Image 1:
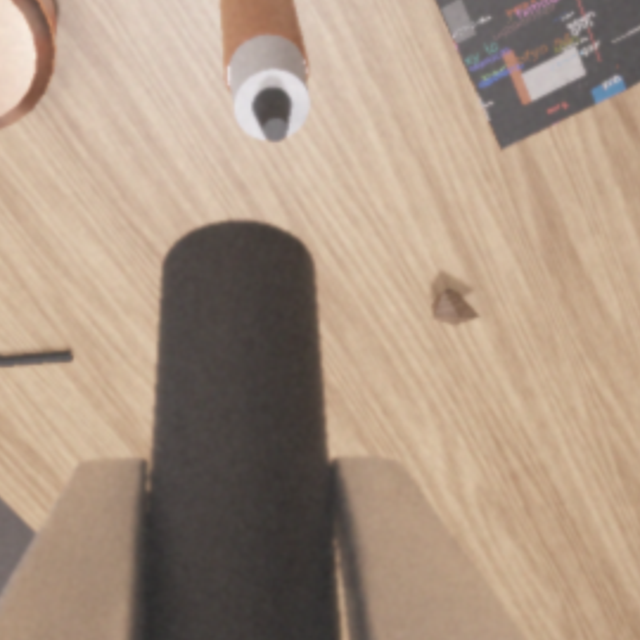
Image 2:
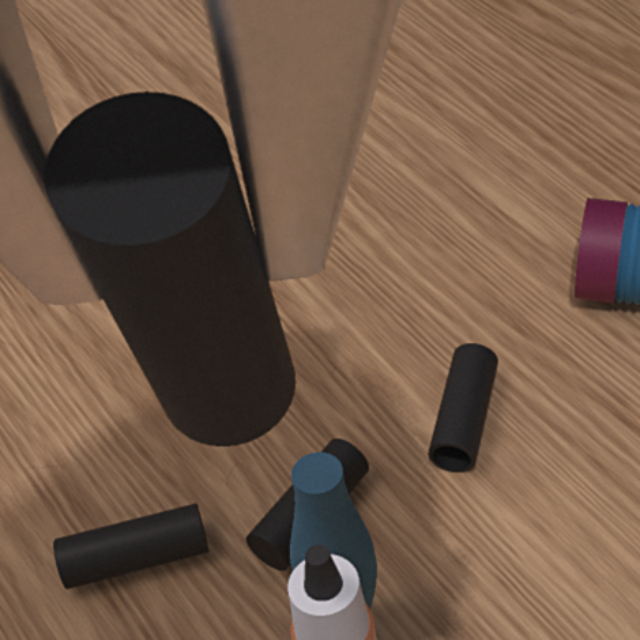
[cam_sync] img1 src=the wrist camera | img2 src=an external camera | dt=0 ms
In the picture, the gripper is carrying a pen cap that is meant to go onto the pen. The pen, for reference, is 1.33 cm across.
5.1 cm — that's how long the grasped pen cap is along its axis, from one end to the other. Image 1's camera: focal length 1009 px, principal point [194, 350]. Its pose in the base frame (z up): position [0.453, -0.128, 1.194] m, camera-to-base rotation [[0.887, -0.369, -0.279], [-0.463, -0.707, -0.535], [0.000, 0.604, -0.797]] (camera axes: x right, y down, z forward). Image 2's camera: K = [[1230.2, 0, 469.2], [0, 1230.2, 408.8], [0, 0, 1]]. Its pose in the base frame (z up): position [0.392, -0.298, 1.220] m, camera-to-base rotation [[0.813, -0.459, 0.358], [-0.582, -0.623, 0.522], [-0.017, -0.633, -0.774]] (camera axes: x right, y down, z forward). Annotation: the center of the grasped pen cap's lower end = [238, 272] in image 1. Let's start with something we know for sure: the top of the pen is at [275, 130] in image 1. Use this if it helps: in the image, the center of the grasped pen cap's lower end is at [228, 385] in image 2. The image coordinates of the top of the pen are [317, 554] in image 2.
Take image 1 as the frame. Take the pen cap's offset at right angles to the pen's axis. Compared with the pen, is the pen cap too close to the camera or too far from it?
Too close
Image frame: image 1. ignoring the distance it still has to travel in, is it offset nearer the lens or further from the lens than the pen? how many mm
nearer the lens, 2.3 mm
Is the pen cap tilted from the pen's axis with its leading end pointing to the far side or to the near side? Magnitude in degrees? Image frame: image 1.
Near side, 15°
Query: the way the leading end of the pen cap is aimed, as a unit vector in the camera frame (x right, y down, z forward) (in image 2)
[0.00, 0.41, 0.91]
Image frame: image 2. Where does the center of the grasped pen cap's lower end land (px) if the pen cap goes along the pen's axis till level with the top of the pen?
[272, 553]
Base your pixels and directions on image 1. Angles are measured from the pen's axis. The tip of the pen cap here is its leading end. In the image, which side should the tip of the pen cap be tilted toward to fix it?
Left
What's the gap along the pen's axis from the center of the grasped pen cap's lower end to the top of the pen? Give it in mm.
42.4 mm
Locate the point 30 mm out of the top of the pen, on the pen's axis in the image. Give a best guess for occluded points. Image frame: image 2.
[293, 442]
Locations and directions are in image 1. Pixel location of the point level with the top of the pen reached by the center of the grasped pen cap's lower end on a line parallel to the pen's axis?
[228, 122]
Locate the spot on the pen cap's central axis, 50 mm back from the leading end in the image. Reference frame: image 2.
[139, 169]
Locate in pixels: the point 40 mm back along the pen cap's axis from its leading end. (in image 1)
[240, 584]
